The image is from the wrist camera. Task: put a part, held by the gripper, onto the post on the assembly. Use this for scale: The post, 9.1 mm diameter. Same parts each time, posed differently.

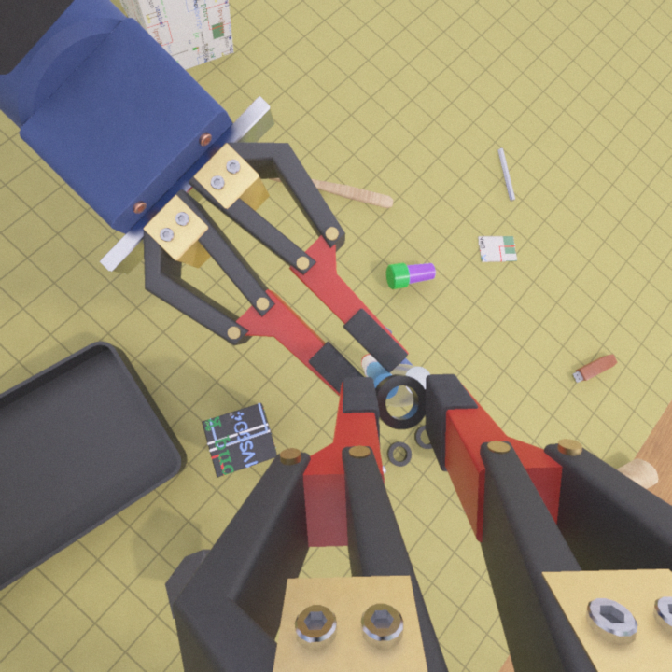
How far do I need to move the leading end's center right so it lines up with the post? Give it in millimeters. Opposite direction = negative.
-3.5
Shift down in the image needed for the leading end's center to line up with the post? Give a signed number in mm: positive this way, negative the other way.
-4.0
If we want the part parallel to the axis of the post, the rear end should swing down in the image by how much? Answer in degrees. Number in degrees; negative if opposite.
1
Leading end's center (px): (397, 400)
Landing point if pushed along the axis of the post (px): (395, 397)

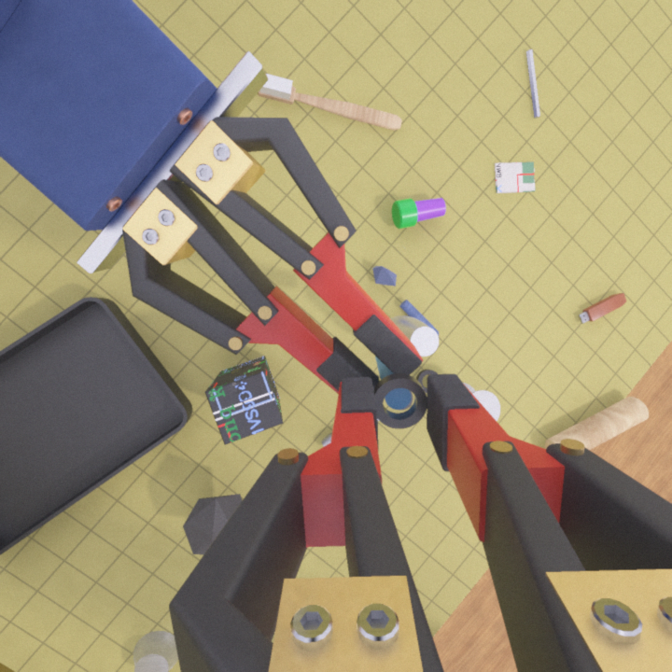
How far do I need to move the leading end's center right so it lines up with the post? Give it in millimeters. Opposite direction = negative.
0.0
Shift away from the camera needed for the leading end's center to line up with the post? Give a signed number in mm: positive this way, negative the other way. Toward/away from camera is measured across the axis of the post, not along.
0.0
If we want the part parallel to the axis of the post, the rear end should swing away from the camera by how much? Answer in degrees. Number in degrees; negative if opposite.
0
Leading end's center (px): (398, 397)
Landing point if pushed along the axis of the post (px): (398, 397)
